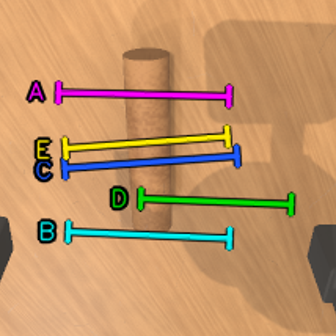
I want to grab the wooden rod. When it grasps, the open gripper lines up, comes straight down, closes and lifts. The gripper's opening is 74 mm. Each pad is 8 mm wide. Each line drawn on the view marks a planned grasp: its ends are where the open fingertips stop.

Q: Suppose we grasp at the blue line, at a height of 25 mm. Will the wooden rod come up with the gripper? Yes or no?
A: No
